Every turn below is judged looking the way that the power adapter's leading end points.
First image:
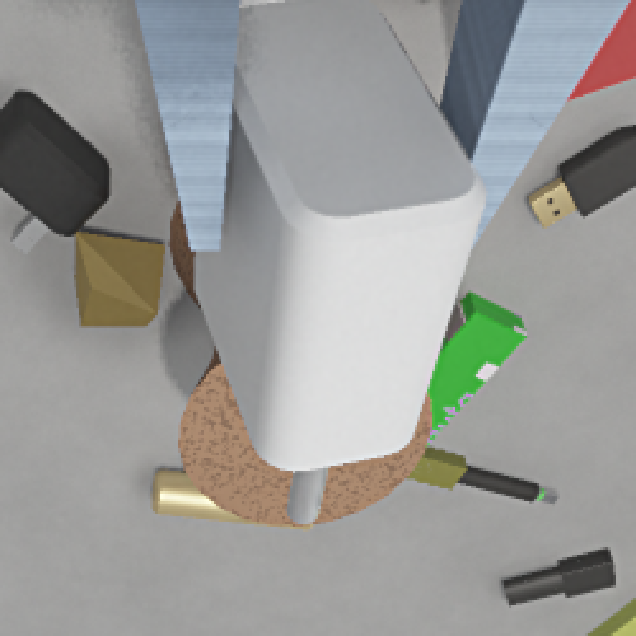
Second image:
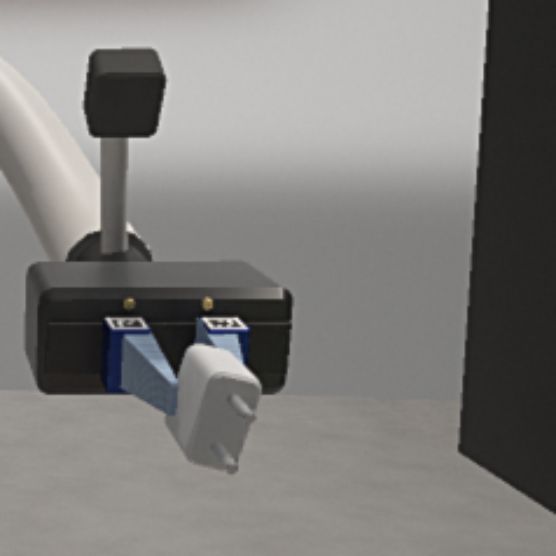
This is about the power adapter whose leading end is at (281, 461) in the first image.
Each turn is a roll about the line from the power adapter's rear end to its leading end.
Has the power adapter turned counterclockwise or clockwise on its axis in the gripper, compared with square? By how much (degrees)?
13 degrees counterclockwise
